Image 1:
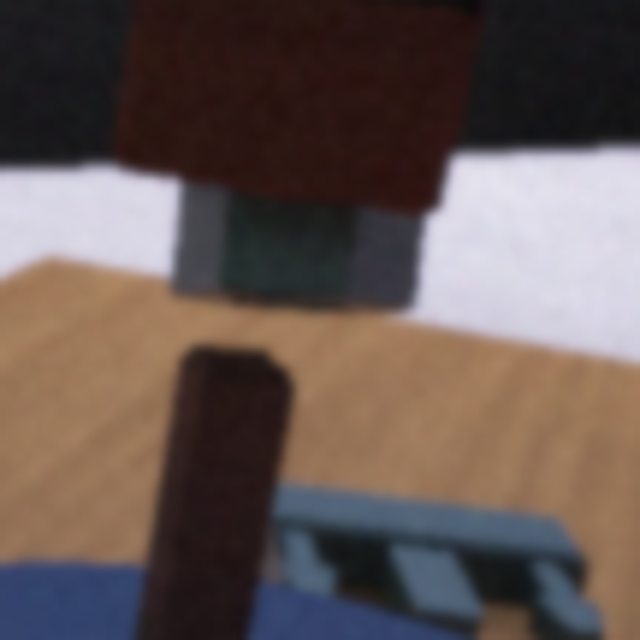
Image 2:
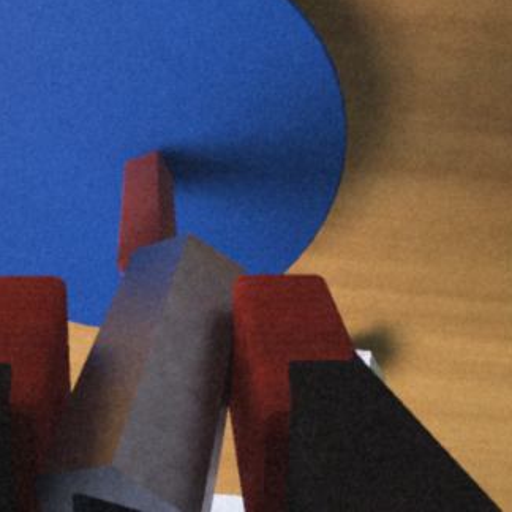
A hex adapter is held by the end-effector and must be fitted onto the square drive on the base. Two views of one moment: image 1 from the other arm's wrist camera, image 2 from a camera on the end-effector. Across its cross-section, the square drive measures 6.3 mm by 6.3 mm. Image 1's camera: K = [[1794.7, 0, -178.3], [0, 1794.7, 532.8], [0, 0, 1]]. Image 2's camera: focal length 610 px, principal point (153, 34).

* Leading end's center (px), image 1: (290, 304)
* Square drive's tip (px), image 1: (240, 354)
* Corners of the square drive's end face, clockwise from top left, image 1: (191, 341), (267, 346), (291, 368), (211, 362)
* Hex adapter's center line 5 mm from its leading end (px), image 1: (298, 222)
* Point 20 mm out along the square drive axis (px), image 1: (296, 38)
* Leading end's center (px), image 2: (189, 283)
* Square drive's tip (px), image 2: (148, 279)
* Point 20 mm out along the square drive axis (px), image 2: (149, 416)
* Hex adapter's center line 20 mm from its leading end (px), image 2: (140, 447)
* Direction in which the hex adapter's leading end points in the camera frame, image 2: [0.26, -0.33, 0.90]
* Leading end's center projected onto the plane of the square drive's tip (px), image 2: (186, 258)
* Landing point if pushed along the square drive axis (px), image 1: (276, 378)

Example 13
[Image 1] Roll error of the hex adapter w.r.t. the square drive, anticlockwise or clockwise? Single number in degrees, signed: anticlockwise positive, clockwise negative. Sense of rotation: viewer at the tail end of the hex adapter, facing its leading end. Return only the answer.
-23

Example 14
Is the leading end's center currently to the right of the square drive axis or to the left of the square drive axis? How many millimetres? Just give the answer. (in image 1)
Right, 2.5 mm

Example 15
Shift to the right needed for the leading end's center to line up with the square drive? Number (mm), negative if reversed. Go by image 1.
-2.5

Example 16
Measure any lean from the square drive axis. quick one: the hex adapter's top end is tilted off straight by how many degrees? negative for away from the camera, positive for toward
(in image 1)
-16°

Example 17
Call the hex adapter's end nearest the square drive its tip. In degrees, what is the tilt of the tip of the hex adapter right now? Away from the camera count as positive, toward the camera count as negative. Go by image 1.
-16°

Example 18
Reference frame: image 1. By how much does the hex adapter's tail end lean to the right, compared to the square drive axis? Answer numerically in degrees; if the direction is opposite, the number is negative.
-4

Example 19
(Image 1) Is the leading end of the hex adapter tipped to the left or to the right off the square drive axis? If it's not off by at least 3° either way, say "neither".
Right

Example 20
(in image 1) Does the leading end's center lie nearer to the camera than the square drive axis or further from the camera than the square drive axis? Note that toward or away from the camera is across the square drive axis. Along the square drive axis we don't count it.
Nearer

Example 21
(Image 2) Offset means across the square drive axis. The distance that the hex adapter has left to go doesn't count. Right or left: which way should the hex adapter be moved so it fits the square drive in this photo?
left

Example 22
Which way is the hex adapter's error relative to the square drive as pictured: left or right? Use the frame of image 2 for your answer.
Right
